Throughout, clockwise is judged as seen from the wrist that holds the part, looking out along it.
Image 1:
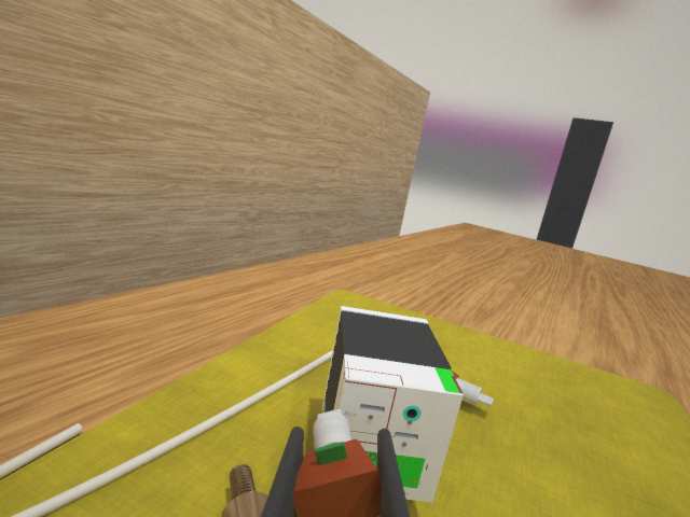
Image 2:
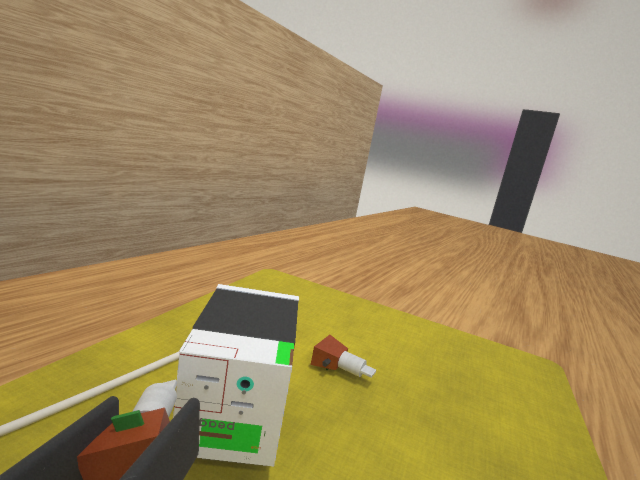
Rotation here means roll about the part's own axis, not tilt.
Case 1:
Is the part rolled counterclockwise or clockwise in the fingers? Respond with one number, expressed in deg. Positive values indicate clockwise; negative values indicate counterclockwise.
-13
